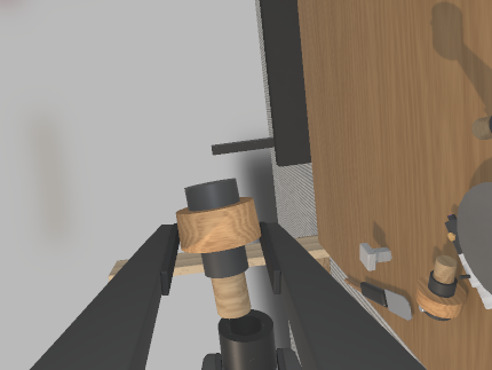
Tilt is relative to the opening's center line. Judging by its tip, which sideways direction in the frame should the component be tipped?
Left
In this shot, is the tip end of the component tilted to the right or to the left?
It's tilted to the right.
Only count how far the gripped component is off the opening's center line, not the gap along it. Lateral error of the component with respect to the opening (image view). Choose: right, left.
Left
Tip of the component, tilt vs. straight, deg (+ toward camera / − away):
7°
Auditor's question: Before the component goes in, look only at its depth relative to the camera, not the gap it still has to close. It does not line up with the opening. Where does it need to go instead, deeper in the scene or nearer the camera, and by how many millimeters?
Deeper in the scene, 5 mm
